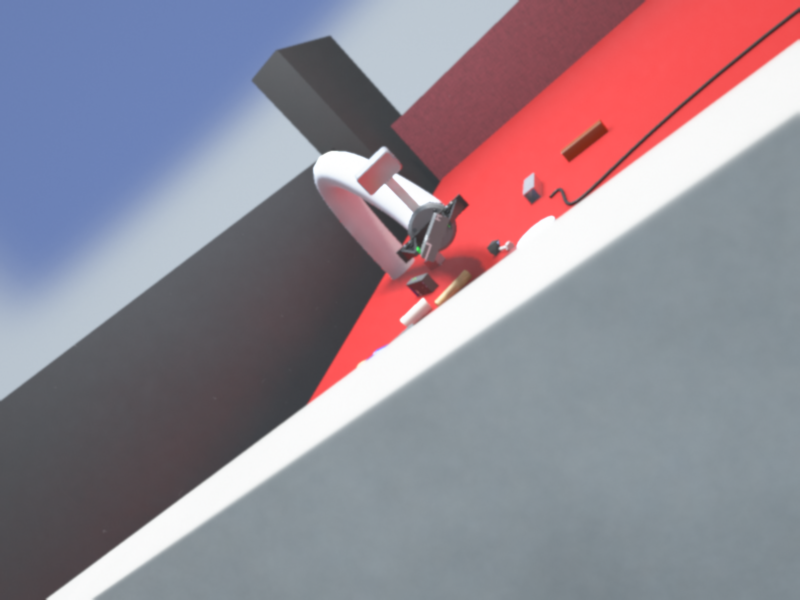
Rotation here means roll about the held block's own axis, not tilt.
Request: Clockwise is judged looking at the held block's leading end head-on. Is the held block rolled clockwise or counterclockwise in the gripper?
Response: Counterclockwise

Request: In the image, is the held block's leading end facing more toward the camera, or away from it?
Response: Toward

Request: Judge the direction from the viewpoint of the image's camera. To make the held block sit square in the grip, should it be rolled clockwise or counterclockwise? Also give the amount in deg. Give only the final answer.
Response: Clockwise, 27°
